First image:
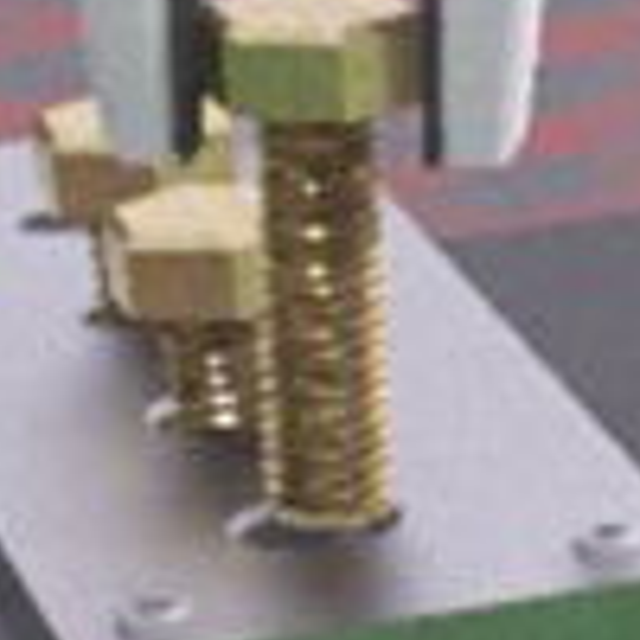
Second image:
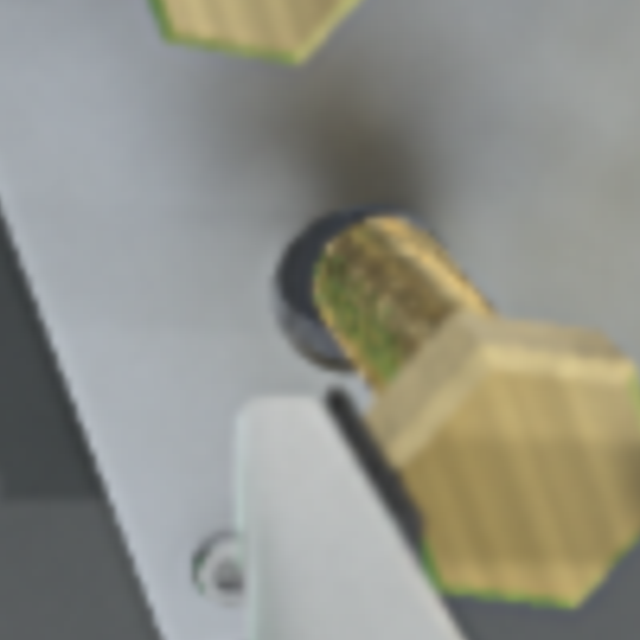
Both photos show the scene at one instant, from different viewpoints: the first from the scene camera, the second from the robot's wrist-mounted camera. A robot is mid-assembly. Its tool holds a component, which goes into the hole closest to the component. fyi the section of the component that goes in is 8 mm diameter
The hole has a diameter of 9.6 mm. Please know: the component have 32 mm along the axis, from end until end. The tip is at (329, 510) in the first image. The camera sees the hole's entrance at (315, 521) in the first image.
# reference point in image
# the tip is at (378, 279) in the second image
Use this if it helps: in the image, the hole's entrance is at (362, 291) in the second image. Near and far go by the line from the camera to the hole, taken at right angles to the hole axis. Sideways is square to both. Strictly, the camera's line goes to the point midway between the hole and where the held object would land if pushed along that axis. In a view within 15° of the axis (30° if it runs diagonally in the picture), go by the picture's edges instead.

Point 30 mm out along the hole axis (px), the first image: (264, 47)
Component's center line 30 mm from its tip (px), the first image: (312, 31)
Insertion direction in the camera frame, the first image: [0.06, 0.93, 0.36]
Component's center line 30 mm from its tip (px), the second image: (523, 472)
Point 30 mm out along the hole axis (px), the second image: (461, 505)
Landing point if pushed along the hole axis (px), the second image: (377, 277)
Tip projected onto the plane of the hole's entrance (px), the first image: (330, 516)
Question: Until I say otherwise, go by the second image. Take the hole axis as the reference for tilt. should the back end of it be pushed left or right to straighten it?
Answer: left
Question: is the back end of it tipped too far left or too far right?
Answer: right
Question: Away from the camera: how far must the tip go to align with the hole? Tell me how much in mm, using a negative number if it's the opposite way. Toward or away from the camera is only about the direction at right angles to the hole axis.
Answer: +0.4
